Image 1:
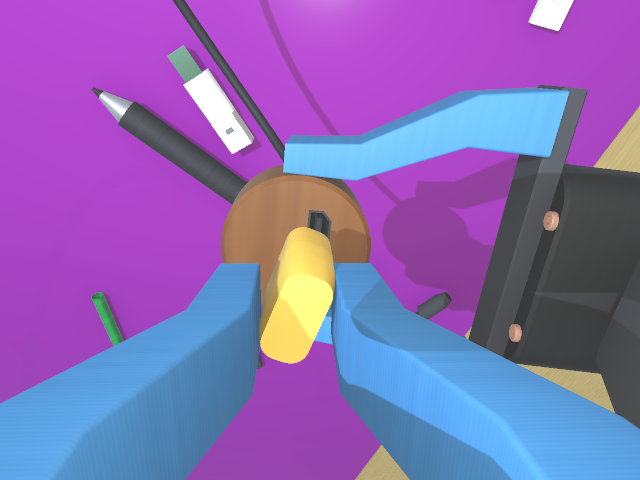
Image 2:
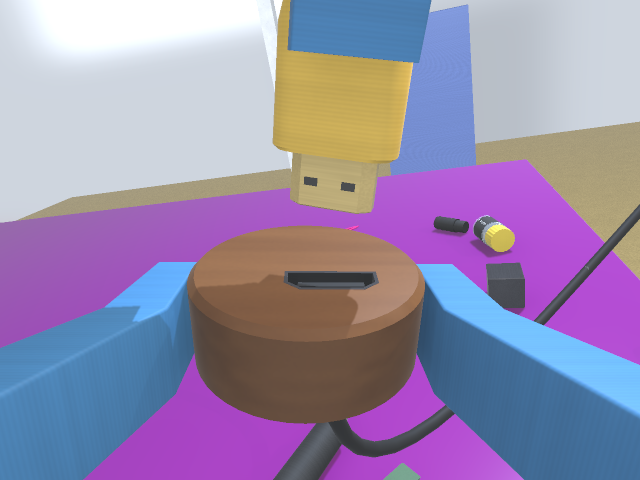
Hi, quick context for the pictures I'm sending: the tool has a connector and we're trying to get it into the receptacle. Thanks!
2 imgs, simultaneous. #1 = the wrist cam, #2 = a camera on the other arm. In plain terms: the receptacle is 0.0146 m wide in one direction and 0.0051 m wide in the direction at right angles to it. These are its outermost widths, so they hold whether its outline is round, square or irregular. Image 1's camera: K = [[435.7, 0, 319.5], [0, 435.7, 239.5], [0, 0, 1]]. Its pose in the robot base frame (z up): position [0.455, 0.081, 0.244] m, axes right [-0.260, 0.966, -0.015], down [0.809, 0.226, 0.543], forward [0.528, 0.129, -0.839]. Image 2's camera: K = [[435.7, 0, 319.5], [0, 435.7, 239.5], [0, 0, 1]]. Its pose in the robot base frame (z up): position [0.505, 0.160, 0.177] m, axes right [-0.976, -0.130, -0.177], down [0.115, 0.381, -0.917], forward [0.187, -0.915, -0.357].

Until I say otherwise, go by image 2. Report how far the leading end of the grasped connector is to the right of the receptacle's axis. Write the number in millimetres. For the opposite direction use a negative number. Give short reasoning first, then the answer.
Tip at (330, 205), receptacle at (331, 280)
Gap along the axis ≈ 11.3 mm
Pushed straight in, it lands at (328, 266)
Its miss has a component of 3.5 px left
Scale that way ≈ 5.79 px/mm
Offset = 3.5 / 5.79 = 0.6 mm
=> -0.6

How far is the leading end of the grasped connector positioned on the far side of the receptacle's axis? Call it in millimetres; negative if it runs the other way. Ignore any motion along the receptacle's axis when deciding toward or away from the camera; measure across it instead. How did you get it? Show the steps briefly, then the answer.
Image 2: tip at (330, 205), receptacle at (331, 280)
Image 1: tip at (298, 254), receptacle at (317, 238)
Let g be the gap along the axis, d the offset away from image 2's camera, and s the offset to the right in image 2
s ≈ -0.6 mm
In image 2 it looks 12.4 mm out along the axis: 0.88 g + 0.48 d = 12.4
In image 1 it looks -5.1 mm across the axis (right is positive): -0.97 d + 0.26 s = -5.1
Solving: g = 11.3 mm, d = 5.1 mm
=> +5.1

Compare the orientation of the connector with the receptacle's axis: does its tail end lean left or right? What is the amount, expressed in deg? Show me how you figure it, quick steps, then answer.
Tip at (330, 205)
20 mm back along its center line: (342, 79)
If it were straight, that would be at (333, 79)
The difference has a component of 8.6 px right
At about 6.66 px/mm, that's 8.6 / 6.66 = 1.3 mm
Its tail end leans asin(1.3 / 20) = 4° that way, so its tip points left
=> Right, 4 deg

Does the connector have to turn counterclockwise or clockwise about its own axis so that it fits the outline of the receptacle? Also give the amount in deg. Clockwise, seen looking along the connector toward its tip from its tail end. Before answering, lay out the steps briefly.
Across its tip, its midline runs from (290, 199) to (371, 212)
Matched to the receptacle, that would run from (288, 202) to (371, 208)
So it's rolled about 17° clockwise
=> Counterclockwise, 17 deg
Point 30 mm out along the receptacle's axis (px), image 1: (323, 292)
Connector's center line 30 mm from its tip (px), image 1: (296, 311)
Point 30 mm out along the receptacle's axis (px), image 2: (337, 91)
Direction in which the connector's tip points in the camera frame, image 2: [-0.09, 0.92, 0.37]
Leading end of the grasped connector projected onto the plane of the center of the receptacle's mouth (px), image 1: (298, 238)
